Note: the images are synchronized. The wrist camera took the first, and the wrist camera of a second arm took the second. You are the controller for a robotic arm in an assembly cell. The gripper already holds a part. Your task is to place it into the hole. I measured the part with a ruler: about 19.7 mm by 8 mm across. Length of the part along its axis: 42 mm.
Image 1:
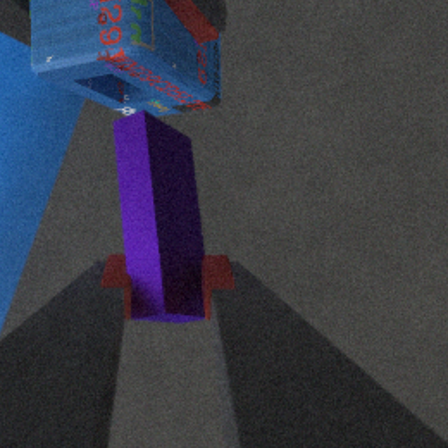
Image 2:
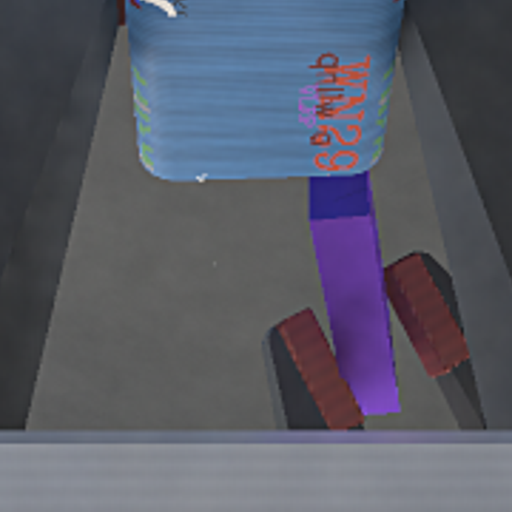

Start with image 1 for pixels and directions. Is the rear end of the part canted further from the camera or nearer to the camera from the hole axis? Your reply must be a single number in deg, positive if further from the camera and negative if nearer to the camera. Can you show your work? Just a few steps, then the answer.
If it were straight, the part would be seen about 77° from end-on
It's seen about 65° from end-on
Its rear end leans 77 - 65 = 12° nearer to the camera, so its leading end points further from the camera
=> -12
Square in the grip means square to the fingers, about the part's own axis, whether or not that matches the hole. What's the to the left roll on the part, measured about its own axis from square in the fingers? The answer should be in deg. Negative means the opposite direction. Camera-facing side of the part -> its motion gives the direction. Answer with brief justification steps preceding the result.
Across its leading end, its midline runs from (139, 135) to (168, 125)
Square in the fingers, that would run from (136, 132) to (171, 129)
So it's rolled about 32° to the left
=> 32
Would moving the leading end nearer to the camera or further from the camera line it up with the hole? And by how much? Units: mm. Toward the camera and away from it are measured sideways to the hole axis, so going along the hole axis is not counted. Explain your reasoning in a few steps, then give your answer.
Image 1: leading end at (153, 130), hole at (117, 90)
Image 2: leading end at (336, 163), hole at (232, 59)
Let g be the gap along the axis, d the offset away from image 1's camera, and s the offset to the right in image 1
s ≈ 8.2 mm
In image 1 it looks 8.6 mm out along the axis: 0.96 g + 0.29 d - 0.01 s = 8.6
In image 2 it looks 14.4 mm out along the axis: 0.7 g - 0.61 d - 0.38 s = 14.4
Solving: g = 13.2 mm, d = -13.6 mm
=> 13.6 mm further
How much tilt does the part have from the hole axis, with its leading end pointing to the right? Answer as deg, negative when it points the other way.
-4
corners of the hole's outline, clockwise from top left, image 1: (72, 80), (111, 73), (158, 98), (123, 104)
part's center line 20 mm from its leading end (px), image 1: (163, 216)
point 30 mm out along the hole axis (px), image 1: (119, 211)
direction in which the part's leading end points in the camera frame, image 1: [-0.11, -0.97, 0.21]
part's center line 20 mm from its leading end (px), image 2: (353, 262)
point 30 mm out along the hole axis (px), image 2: (232, 195)
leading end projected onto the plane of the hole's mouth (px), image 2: (343, 99)
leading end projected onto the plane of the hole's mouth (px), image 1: (152, 72)
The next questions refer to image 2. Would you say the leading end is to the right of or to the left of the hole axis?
right
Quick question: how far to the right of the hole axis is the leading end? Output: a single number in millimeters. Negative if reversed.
14.8
